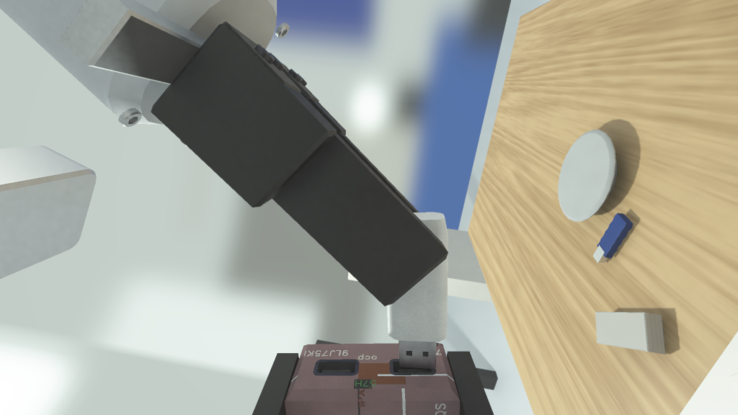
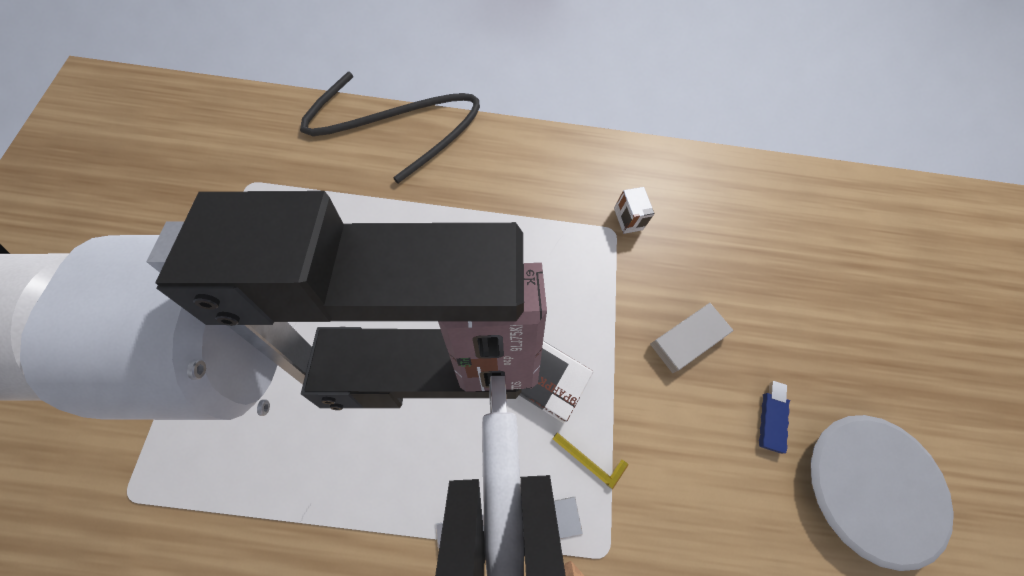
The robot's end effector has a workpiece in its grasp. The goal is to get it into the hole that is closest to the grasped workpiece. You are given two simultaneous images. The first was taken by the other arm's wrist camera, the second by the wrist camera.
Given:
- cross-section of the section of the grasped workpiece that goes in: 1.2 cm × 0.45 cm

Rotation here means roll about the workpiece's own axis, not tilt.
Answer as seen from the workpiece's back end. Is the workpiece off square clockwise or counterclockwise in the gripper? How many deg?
clockwise, 5.7°
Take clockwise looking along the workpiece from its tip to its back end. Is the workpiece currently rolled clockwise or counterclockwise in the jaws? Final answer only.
counterclockwise
